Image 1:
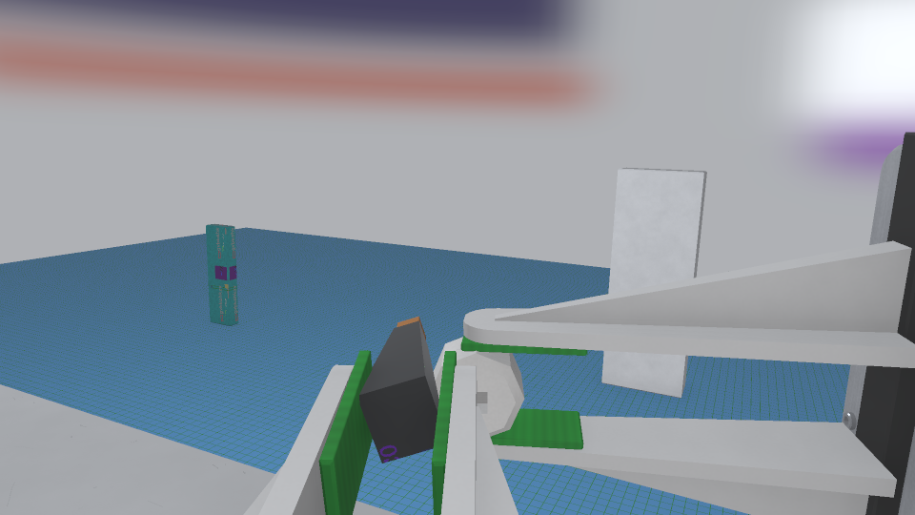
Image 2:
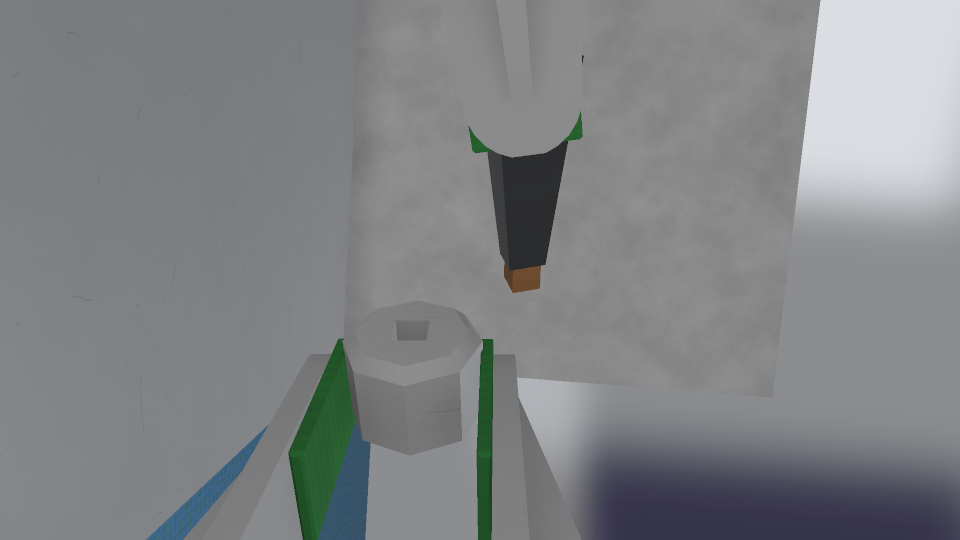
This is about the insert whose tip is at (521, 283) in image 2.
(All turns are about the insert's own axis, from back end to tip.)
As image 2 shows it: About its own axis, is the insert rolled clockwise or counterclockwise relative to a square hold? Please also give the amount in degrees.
Counterclockwise, 16.1°
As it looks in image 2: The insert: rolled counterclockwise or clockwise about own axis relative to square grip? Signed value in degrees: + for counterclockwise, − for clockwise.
16.1
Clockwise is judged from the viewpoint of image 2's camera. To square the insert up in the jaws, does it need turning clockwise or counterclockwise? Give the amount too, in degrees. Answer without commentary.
Clockwise, 16.1°
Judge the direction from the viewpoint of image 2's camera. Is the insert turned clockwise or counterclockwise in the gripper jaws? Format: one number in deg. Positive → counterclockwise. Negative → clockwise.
16.1
